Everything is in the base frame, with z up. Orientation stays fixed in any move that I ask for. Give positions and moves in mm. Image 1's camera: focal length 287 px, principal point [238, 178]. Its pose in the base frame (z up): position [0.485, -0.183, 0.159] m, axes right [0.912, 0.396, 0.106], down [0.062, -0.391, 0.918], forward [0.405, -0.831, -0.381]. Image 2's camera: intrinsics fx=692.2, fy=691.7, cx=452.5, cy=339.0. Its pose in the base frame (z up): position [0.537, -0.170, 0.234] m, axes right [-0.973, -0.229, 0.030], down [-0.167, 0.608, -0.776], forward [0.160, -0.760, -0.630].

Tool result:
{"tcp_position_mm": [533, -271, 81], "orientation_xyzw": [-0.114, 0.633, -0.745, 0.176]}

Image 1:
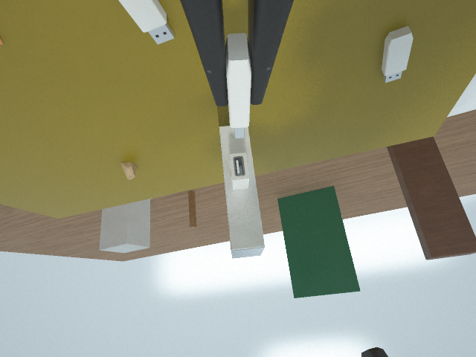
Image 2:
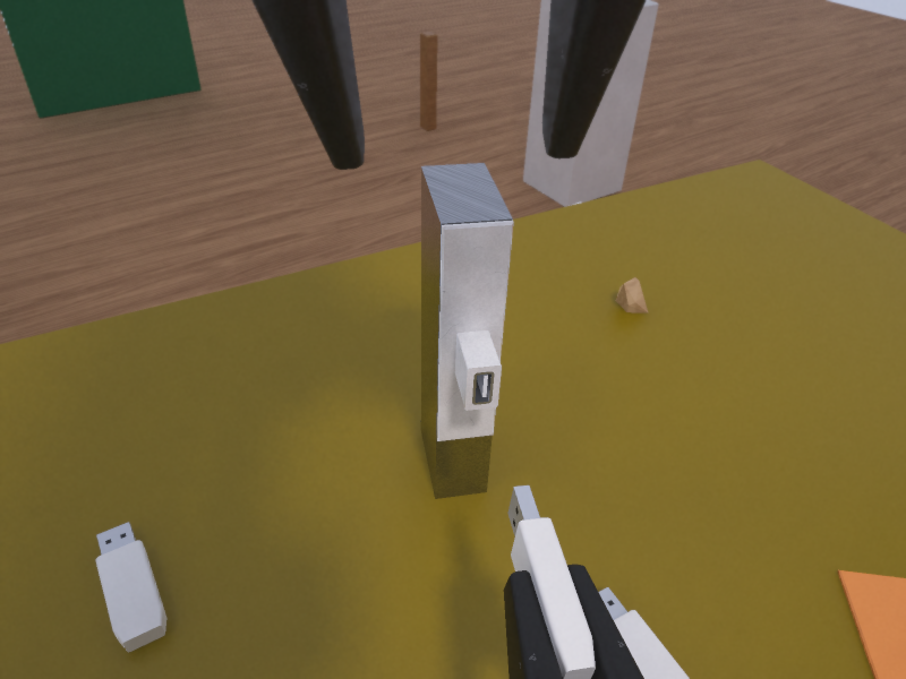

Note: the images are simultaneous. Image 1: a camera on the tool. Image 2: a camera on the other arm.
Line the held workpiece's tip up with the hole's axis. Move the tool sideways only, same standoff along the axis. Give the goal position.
[533, -271, 81]

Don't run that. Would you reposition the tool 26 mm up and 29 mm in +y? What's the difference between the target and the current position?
[0, 29, 26]
